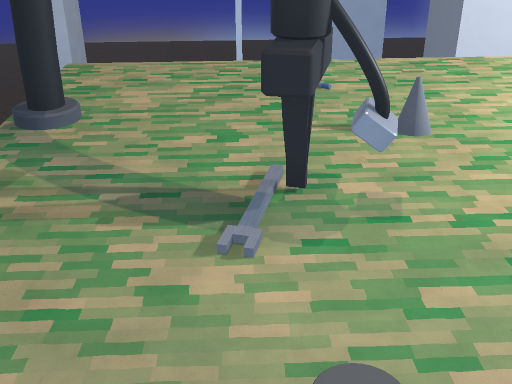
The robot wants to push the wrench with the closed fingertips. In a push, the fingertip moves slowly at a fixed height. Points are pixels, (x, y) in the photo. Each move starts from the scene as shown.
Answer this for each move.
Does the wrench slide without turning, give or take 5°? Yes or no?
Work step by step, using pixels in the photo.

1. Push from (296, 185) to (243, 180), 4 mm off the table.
Center of mass: (257, 207)
Looking along the push, its line passes 56 mm right of the center of mass.
Pushing on the right turns it counterclockwise.
Answer: No

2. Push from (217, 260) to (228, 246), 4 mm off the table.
Center of mass: (257, 207)
Looking along the push, its line passes 1 mm right of the center of mass.
That leaves almost no lever to turn it.
Answer: Yes

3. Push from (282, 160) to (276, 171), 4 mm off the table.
Center of mass: (257, 207)
The line of the push goes through the center of mass.
That leaves almost no lever to turn it.
Answer: Yes

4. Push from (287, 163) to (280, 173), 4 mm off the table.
Center of mass: (257, 207)
The line of the push goes through the center of mass.
That leaves almost no lever to turn it.
Answer: Yes

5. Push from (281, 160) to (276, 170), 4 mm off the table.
Center of mass: (257, 207)
The line of the push goes through the center of mass.
That leaves almost no lever to turn it.
Answer: Yes
